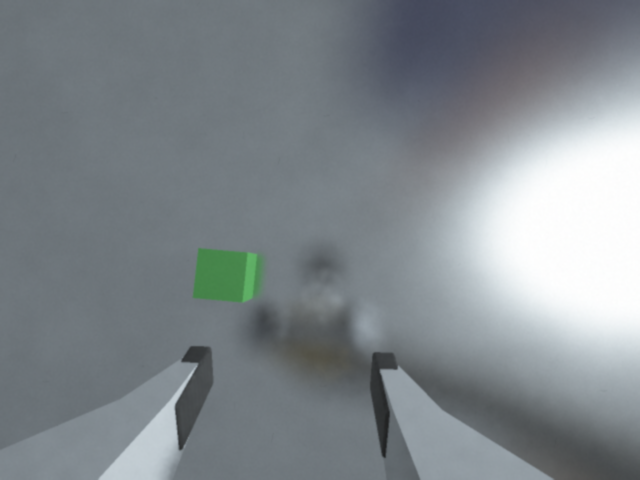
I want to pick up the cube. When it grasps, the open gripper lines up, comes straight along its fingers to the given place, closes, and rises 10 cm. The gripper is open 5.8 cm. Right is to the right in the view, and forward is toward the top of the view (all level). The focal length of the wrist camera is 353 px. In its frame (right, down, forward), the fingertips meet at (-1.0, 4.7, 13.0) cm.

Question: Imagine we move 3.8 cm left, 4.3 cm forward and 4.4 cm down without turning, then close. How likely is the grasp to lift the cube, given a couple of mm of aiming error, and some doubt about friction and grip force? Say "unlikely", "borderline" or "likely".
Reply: borderline

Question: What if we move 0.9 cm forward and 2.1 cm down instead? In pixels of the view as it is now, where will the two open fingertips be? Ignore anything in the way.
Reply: (228, 330) and (364, 334)

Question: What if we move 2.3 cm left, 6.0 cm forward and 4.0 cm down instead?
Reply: (195, 218) and (312, 221)

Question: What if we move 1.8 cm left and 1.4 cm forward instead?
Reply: (165, 326) and (322, 332)

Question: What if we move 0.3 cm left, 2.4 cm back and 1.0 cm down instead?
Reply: (213, 421) and (361, 426)
